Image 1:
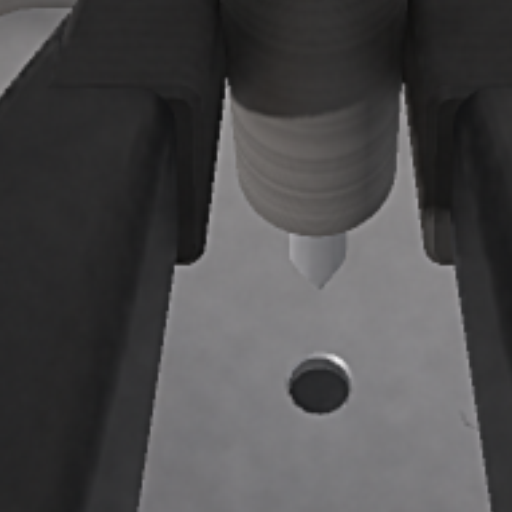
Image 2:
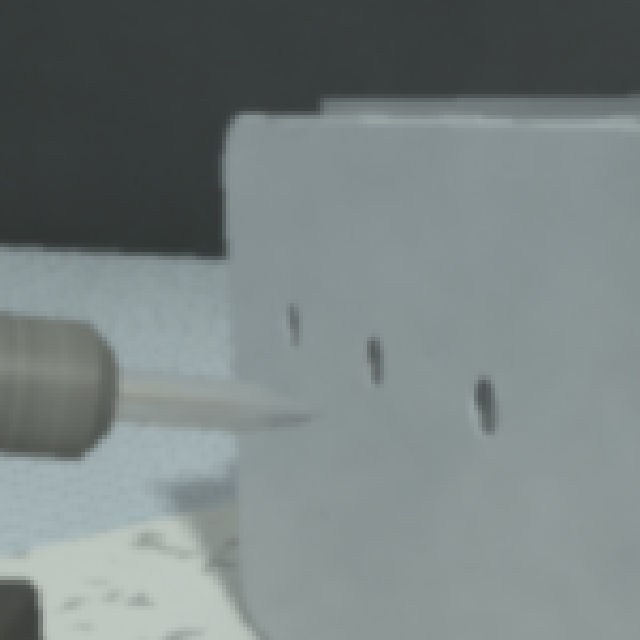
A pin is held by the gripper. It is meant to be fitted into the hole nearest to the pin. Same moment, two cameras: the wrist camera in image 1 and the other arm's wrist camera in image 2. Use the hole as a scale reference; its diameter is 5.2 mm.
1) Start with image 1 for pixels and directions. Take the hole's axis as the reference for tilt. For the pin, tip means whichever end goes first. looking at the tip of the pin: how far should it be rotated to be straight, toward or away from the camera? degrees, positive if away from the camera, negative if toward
-10°
